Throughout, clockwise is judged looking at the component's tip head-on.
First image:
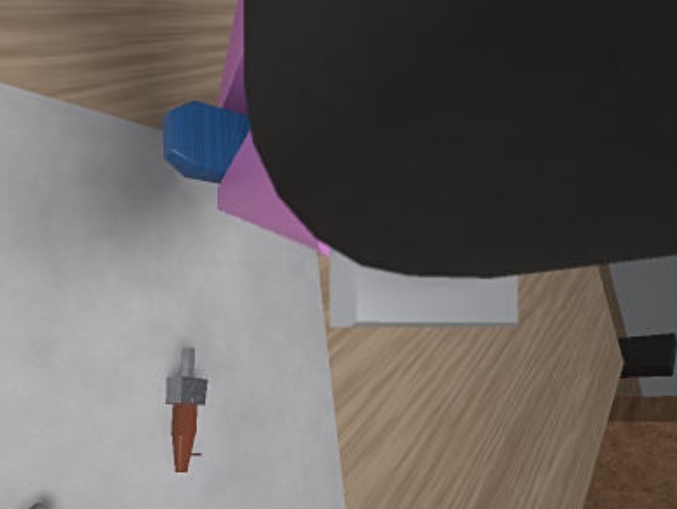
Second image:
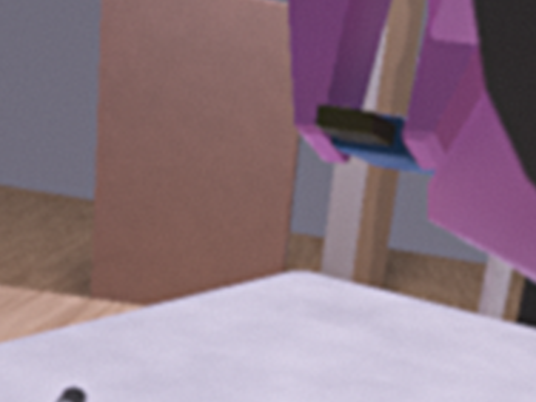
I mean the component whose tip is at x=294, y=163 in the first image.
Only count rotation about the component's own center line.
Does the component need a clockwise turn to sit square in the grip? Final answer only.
no
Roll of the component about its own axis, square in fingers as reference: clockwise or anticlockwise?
clockwise
